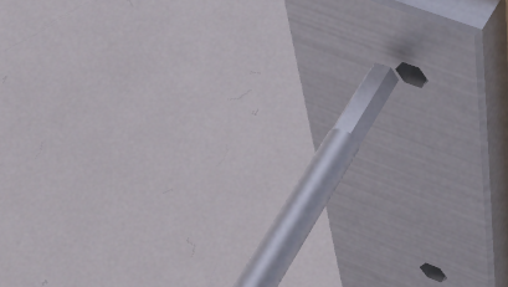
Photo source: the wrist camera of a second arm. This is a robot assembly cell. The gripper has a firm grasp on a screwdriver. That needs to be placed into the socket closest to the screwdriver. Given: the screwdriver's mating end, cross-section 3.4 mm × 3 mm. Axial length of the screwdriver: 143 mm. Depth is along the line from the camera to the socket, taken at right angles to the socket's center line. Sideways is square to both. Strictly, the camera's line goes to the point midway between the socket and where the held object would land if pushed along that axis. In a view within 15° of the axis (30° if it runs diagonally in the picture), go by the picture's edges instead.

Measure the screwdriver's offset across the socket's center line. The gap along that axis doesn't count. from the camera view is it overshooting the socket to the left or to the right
to the left
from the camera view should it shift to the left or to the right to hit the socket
to the right
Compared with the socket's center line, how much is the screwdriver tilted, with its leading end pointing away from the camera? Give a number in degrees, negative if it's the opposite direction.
+8.1
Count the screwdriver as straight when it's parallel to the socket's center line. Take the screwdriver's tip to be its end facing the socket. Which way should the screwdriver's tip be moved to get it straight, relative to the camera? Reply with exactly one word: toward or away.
toward
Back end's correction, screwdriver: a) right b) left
b
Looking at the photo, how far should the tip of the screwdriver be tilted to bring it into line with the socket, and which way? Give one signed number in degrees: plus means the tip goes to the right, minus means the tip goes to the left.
1.5°
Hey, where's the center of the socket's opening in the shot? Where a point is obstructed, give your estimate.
(411, 75)
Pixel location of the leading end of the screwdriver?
(384, 74)
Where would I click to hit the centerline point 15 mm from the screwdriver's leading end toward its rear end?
(321, 177)
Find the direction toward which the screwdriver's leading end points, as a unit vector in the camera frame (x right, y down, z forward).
[0.35, -0.62, 0.70]
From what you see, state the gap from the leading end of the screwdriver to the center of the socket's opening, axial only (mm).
2
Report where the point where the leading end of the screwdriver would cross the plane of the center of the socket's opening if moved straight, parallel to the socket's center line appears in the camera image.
(391, 62)
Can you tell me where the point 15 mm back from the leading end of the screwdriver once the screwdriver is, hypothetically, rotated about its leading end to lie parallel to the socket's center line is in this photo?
(311, 185)
